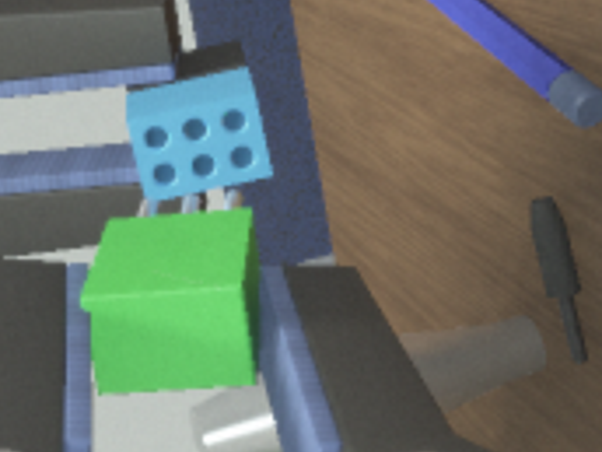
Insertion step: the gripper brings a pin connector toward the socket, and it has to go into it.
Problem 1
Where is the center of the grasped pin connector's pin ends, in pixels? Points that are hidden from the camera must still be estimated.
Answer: (195, 220)
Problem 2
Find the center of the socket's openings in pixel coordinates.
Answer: (199, 148)
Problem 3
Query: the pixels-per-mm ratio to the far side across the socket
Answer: 7.4
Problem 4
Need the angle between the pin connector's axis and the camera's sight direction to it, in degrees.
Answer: 26
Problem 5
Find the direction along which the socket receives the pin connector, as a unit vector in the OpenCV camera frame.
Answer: [-0.01, -0.27, 0.96]
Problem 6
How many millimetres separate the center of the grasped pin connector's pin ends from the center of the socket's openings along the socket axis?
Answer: 12.6 mm
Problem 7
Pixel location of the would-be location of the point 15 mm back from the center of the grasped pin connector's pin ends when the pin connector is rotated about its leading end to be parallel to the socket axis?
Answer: (201, 276)
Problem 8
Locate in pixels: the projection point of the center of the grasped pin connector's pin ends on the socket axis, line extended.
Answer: (205, 186)
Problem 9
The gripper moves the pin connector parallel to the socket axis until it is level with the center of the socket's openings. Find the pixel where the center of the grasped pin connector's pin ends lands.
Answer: (190, 180)
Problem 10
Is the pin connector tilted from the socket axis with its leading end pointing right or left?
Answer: right
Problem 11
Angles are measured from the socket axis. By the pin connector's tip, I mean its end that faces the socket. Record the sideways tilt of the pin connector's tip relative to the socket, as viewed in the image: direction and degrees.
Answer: Right, 8°
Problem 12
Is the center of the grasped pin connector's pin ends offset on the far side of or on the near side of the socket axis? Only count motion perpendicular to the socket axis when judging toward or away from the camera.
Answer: far side
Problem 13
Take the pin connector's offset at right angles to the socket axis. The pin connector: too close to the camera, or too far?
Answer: Too far
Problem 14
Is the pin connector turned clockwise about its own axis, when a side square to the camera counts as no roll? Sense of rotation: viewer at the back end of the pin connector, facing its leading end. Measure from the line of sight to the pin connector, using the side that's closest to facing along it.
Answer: no
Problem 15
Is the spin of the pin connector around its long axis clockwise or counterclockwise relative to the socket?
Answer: clockwise
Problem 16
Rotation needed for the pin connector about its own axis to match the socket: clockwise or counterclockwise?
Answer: counterclockwise
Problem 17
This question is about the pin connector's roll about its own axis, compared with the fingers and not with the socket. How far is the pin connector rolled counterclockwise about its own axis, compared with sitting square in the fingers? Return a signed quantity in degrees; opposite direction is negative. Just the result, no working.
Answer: 11
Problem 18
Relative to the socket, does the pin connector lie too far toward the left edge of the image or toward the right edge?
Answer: It lies too far toward the left edge.
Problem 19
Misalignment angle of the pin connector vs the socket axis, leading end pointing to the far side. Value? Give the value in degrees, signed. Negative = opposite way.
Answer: -1
